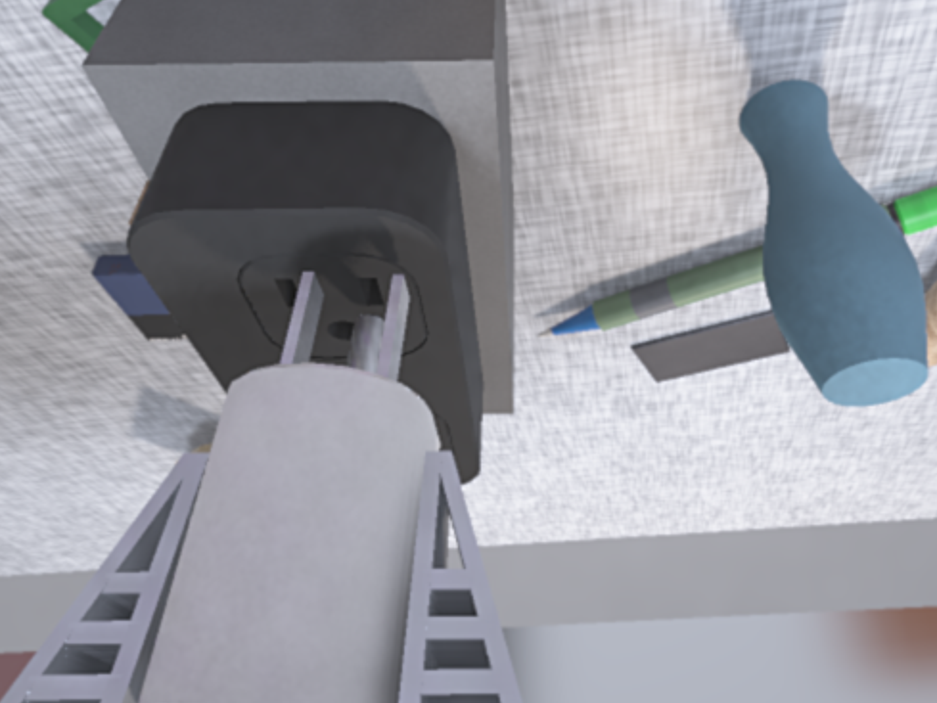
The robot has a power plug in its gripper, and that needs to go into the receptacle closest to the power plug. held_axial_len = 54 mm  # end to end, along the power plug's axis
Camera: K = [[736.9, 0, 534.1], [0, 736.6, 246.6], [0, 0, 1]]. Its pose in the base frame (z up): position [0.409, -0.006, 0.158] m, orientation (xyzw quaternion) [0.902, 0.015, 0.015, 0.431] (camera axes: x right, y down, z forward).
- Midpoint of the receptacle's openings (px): (337, 311)
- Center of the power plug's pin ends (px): (364, 300)
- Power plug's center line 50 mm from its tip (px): (291, 685)
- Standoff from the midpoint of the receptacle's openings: 2.8 mm
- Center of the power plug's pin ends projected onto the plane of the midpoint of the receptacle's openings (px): (366, 285)
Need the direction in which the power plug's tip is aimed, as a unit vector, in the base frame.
[0.04, 0.08, -1.00]
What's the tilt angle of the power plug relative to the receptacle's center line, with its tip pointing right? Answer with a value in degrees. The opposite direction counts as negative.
1
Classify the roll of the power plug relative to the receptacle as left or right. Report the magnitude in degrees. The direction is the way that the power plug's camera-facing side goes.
Right, 1 degree
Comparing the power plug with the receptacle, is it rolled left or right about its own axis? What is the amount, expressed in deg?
Right, 1 degree
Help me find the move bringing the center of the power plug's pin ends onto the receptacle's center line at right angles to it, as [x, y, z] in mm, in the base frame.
[-5.6, -7.1, 0.0]
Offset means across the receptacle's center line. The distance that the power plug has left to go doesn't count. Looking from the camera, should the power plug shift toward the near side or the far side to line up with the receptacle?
Far side
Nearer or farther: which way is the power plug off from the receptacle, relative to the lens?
Nearer
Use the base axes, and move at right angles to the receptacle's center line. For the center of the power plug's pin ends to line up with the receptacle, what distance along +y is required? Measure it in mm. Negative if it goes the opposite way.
-7.1
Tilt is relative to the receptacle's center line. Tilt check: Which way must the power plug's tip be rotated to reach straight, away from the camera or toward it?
The tip must be rotated 5° away from the camera.
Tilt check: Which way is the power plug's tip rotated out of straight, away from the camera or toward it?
The tip is rotated 5° toward the camera.
